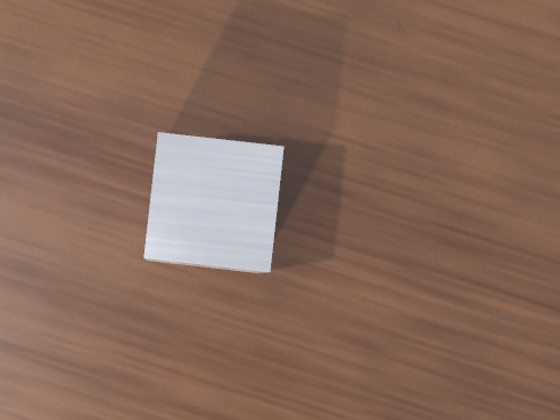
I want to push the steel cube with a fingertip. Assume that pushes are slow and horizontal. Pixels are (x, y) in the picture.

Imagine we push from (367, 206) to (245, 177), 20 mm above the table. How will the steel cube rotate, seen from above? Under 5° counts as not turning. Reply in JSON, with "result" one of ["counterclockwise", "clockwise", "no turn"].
{"result": "counterclockwise"}

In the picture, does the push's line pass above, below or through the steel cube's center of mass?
Above it

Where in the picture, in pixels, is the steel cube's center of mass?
(210, 207)
